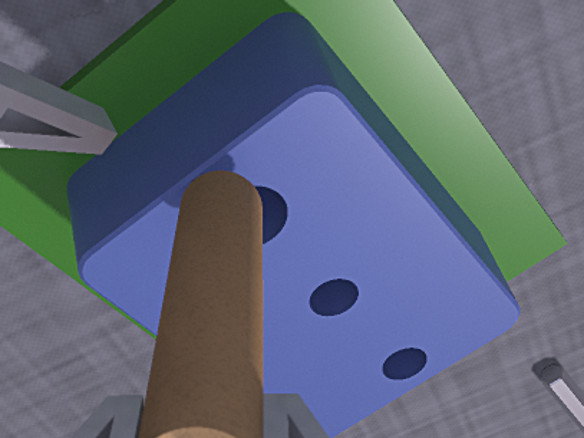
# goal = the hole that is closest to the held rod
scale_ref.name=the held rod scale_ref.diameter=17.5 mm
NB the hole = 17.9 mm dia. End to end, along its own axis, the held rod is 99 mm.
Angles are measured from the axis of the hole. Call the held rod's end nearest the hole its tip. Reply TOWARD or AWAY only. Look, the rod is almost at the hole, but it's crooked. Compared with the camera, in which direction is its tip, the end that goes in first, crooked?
AWAY
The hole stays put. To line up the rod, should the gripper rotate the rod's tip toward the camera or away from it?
Rotate the tip 21° toward the camera.
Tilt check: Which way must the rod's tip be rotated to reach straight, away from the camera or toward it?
The tip must be rotated 21° toward the camera.
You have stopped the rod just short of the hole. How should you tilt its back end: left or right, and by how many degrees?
Right, 7°
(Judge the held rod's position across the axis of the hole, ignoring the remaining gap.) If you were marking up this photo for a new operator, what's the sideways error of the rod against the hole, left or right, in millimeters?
Left, 5.2 mm
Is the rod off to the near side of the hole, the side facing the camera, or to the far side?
near
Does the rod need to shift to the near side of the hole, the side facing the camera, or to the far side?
far
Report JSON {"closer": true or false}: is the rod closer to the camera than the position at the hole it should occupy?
{"closer": true}
